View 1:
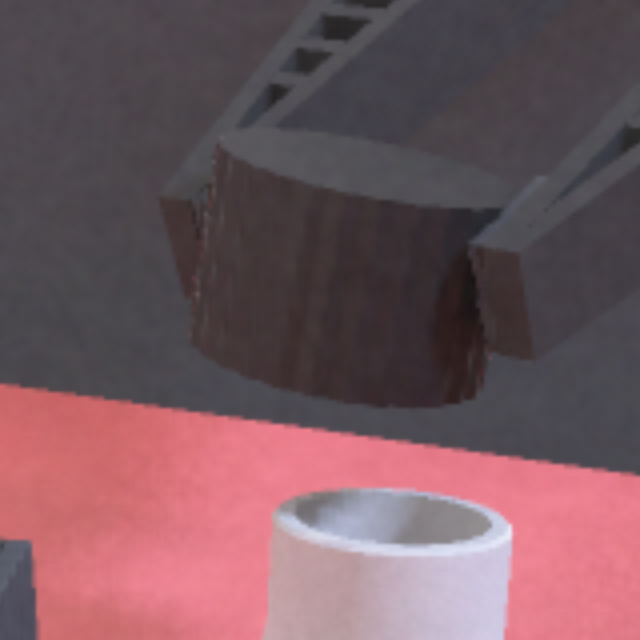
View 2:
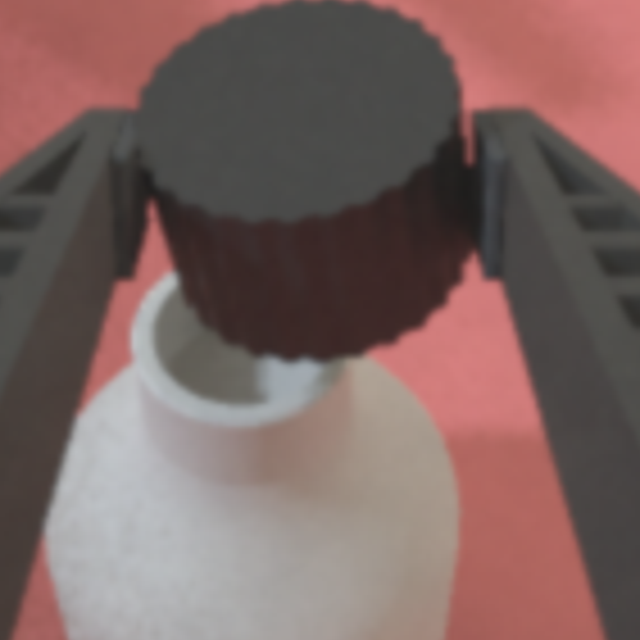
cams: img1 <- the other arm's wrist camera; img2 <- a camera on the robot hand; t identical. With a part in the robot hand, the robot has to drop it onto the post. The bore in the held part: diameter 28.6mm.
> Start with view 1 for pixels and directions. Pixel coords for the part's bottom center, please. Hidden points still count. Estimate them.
(335, 358)
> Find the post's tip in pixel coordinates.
(393, 517)
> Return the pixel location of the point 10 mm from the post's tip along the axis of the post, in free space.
(398, 430)
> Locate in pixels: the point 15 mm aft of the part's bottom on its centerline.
(359, 228)
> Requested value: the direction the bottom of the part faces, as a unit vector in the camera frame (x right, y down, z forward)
[-0.19, 0.91, 0.36]
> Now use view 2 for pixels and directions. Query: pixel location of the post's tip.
(243, 329)
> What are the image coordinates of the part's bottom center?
(323, 242)
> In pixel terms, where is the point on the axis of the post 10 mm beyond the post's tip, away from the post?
(241, 275)
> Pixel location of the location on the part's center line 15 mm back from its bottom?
(304, 147)
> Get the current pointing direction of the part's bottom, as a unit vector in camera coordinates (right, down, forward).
[0.14, 0.71, 0.69]
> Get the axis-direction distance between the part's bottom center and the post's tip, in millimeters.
16.5 mm
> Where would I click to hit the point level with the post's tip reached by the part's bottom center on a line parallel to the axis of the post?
(322, 334)
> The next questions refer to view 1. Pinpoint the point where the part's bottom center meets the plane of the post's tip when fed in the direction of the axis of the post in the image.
(327, 500)
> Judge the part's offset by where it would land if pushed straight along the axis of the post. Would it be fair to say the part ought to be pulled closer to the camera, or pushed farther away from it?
pulled
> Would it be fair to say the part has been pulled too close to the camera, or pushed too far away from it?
pushed
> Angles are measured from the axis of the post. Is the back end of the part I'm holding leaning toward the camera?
Yes.
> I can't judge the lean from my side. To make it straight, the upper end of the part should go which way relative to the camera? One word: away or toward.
away
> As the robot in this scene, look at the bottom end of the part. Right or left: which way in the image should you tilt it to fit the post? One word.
right
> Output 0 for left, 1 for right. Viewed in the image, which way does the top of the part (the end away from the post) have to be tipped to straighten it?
0
